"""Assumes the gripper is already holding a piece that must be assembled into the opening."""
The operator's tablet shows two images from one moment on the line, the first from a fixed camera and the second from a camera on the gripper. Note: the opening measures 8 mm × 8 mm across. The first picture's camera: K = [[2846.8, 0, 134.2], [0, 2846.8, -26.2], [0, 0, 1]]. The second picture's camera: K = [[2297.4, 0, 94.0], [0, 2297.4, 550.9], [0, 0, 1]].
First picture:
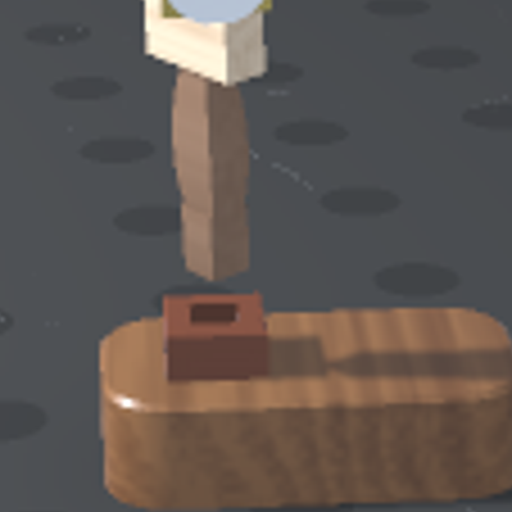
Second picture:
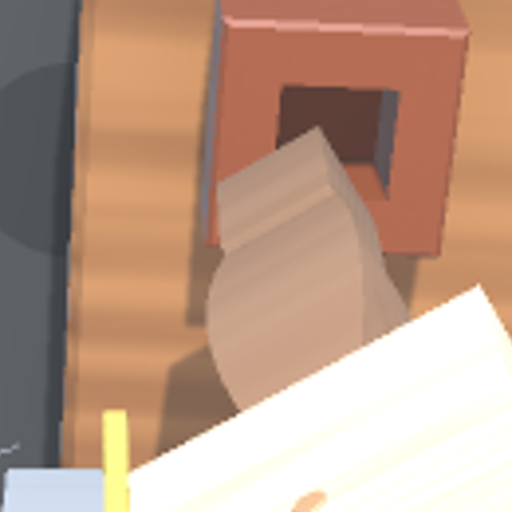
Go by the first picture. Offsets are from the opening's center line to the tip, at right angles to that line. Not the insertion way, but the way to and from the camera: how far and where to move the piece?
3.3 mm farther from the camera
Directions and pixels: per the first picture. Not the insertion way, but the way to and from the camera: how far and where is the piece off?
3.3 mm too close to the camera
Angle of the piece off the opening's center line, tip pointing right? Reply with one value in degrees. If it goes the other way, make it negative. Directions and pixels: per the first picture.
2
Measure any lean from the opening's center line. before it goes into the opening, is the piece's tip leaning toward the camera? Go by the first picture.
no
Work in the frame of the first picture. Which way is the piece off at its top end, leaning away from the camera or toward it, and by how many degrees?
Toward the camera, 2°
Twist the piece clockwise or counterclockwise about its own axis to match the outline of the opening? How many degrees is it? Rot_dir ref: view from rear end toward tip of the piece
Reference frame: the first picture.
34° clockwise
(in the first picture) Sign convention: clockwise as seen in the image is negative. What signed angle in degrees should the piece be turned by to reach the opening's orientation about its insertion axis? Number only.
-34
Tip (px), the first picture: [217, 269]
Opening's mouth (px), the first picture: [214, 313]
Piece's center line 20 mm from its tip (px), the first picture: [211, 153]
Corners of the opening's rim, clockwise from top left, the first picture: [188, 304], [237, 303], [240, 322], [191, 324]
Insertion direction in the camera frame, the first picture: [0.03, 0.96, 0.28]
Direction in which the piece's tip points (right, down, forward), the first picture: [0.06, 0.95, 0.31]
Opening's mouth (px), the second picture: [334, 143]
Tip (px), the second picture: [295, 200]
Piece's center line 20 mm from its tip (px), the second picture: [313, 323]
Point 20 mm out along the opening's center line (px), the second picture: [364, 264]
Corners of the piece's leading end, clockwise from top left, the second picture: [216, 182], [318, 124], [374, 219], [273, 275]
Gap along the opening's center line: 9.1 mm
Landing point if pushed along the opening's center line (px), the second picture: [285, 149]
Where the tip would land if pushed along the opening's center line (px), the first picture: [219, 321]
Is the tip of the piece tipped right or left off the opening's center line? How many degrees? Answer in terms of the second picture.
1° right
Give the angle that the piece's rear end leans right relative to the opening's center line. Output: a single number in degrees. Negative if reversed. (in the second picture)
-1
